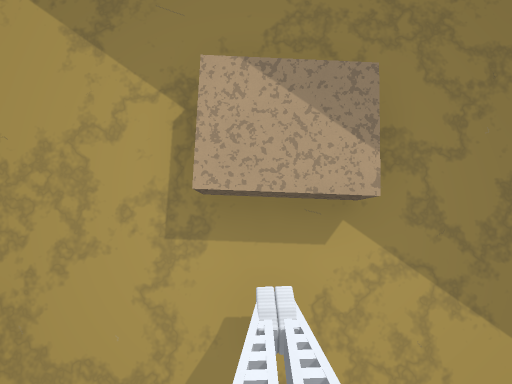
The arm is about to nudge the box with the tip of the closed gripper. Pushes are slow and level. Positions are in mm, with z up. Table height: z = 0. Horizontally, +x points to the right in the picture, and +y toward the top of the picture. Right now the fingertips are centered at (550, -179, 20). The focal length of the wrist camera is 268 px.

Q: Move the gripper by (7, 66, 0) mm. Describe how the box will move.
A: It slides along with almost no turn.

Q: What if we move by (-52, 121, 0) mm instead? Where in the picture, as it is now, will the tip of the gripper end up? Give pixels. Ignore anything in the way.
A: (177, 70)
